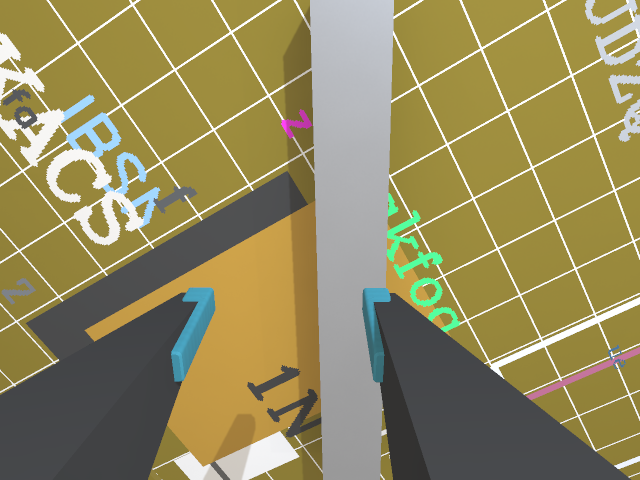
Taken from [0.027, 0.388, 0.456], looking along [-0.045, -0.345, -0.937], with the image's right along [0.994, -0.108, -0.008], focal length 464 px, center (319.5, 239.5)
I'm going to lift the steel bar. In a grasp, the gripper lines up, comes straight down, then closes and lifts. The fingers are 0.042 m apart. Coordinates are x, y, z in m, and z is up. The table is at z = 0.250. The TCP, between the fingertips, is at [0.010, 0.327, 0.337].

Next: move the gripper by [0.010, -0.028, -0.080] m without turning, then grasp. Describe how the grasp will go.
A finger hits the steel bar on the way in.

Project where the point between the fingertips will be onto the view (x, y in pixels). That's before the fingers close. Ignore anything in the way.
[330, 270]
